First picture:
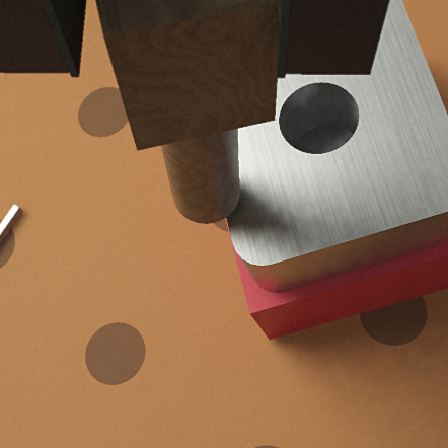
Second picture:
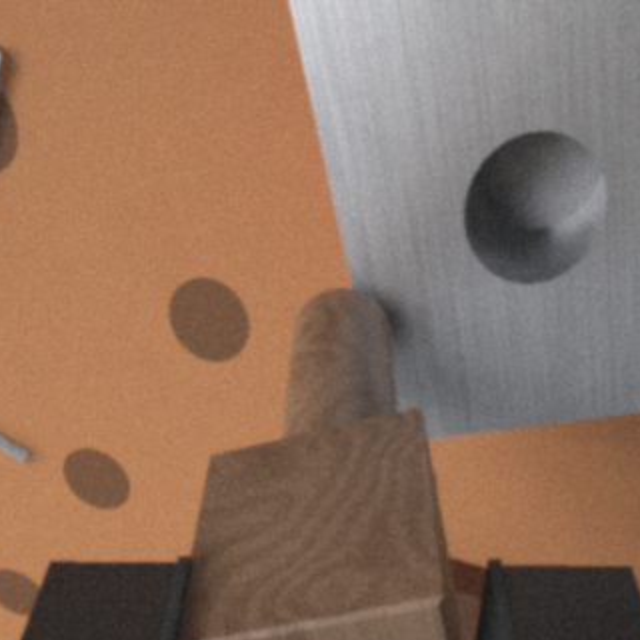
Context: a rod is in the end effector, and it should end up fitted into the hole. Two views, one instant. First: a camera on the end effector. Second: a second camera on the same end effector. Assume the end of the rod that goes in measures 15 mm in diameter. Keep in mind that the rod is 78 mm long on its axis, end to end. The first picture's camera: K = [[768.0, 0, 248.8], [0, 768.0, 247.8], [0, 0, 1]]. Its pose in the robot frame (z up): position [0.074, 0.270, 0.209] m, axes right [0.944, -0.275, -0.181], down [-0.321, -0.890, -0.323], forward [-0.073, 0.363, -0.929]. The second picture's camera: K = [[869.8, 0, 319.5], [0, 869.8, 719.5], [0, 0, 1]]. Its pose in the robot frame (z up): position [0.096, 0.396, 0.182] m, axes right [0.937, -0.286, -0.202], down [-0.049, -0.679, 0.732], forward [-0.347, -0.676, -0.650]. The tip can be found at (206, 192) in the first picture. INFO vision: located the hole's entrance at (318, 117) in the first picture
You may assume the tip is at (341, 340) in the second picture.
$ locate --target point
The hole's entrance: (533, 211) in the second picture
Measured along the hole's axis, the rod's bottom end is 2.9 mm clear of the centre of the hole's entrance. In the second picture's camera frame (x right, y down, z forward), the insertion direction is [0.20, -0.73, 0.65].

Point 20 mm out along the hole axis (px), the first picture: (309, 70)
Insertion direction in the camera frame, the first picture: [0.18, 0.32, 0.93]
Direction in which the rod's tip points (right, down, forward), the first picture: [0.00, 0.34, 0.94]
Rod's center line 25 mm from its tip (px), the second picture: (340, 424)
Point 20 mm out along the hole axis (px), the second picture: (526, 271)
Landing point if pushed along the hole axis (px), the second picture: (344, 331)
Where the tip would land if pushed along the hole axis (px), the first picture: (209, 197)
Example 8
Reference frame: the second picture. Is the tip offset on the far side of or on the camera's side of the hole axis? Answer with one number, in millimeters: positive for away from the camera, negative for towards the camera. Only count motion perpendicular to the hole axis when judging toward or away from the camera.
22.9
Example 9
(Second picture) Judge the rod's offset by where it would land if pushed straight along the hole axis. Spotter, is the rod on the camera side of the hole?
No
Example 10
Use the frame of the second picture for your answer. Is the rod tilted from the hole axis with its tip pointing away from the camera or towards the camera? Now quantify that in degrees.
3.2 degrees away
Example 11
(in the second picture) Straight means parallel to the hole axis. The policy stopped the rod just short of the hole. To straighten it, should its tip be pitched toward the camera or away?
Its tip should be pitched toward the camera.
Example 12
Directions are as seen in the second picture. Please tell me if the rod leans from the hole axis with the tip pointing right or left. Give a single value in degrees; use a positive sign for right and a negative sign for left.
-10.0
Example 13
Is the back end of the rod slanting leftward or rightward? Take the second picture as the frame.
It slants rightward.
